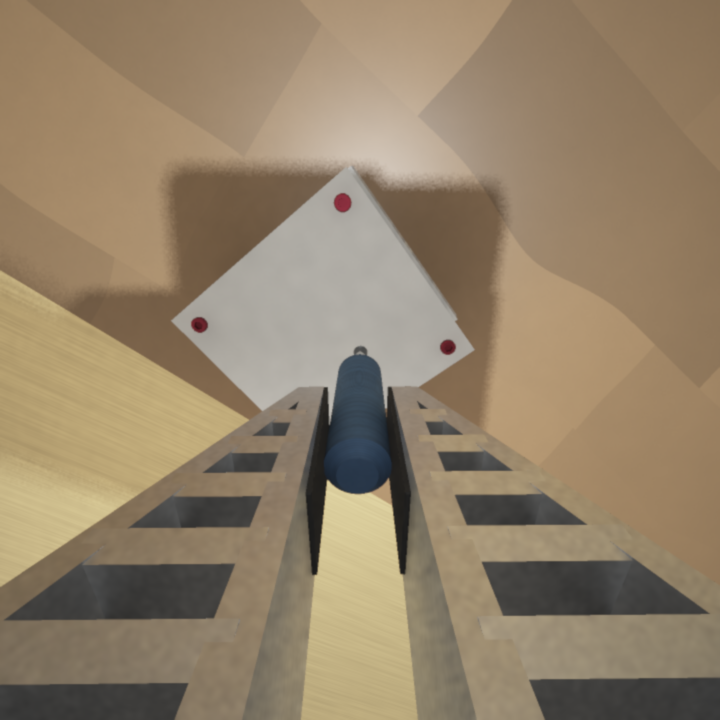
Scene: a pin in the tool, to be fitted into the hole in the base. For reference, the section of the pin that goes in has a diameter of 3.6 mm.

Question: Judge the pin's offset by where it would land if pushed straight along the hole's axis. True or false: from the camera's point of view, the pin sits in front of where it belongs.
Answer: True
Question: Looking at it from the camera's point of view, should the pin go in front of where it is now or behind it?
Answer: behind
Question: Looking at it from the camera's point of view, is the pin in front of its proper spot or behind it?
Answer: front
